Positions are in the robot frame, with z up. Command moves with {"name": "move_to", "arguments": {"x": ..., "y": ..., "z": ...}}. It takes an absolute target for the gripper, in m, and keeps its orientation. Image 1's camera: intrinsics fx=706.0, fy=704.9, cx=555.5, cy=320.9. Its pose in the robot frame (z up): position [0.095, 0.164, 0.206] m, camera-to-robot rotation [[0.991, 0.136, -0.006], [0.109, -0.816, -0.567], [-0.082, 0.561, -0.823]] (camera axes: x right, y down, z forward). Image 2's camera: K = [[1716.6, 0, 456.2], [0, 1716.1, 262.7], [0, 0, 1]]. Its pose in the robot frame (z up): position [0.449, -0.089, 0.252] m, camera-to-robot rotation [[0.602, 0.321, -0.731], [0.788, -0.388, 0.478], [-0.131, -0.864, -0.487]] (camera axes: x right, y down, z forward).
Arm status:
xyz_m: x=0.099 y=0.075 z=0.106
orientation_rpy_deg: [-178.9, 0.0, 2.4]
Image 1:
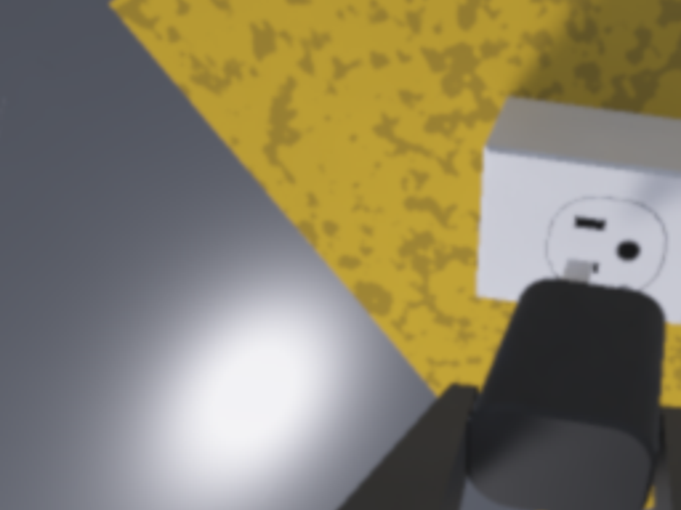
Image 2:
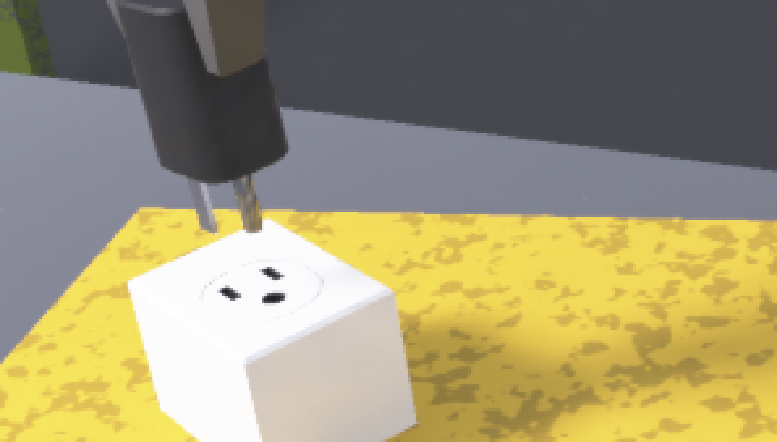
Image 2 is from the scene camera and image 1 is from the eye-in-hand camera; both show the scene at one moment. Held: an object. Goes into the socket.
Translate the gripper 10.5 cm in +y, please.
{"name": "move_to", "arguments": {"x": 0.099, "y": 0.180, "z": 0.106}}

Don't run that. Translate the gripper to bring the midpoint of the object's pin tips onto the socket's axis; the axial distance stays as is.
{"name": "move_to", "arguments": {"x": 0.100, "y": 0.076, "z": 0.106}}
